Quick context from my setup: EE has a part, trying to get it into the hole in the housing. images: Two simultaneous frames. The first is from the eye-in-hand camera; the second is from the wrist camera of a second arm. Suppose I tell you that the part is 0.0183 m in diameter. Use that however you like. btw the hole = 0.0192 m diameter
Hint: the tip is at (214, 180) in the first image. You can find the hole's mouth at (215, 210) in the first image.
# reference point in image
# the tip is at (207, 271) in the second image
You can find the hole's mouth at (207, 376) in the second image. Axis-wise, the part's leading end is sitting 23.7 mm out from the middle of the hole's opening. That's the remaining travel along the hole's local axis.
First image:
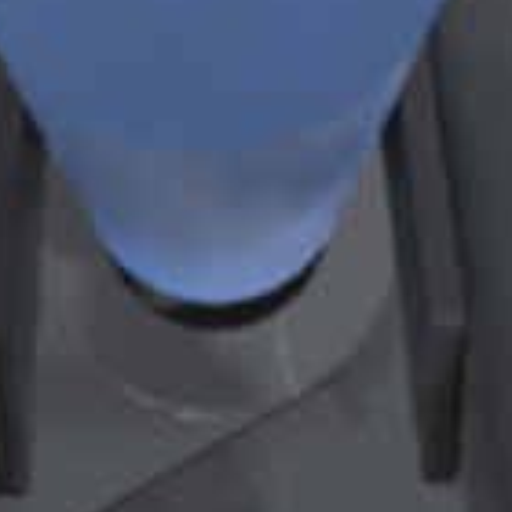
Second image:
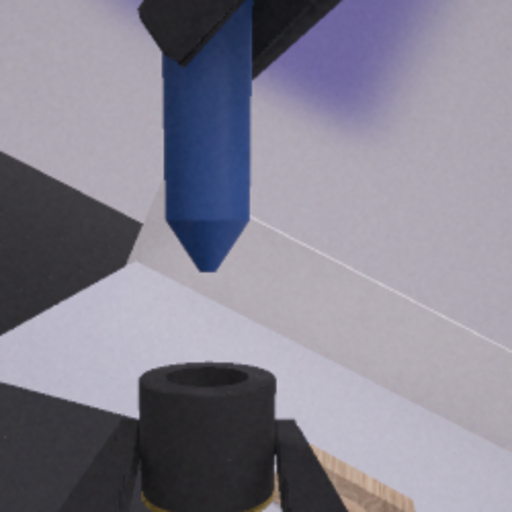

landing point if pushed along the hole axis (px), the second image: (208, 376)
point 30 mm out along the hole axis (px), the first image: (213, 165)

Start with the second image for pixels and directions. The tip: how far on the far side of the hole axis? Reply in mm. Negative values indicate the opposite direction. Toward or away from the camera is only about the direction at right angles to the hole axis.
-0.2

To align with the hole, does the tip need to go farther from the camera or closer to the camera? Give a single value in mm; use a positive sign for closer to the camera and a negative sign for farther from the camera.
-0.2
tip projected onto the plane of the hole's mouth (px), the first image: (215, 214)
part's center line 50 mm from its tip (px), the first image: (211, 67)
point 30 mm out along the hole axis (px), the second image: (206, 242)
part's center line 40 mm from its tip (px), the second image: (206, 75)
